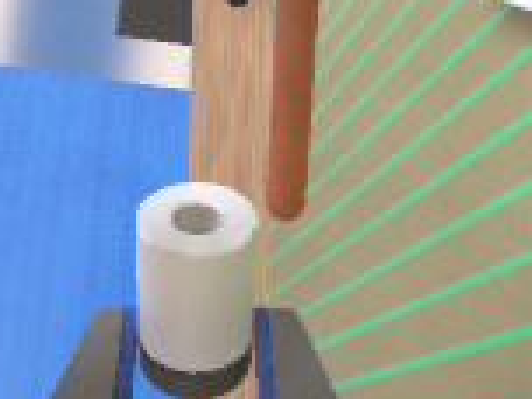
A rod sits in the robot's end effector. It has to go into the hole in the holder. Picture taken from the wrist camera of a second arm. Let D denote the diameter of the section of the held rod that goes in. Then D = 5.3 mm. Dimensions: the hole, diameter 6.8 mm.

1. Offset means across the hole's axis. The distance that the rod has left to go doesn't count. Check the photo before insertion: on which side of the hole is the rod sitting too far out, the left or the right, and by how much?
The right, 12 mm
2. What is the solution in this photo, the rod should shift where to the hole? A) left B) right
A
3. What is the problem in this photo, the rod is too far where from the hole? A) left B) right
B
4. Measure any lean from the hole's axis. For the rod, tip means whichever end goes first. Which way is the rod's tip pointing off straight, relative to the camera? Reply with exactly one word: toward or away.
toward
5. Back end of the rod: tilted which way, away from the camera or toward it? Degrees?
Away from the camera, 10°
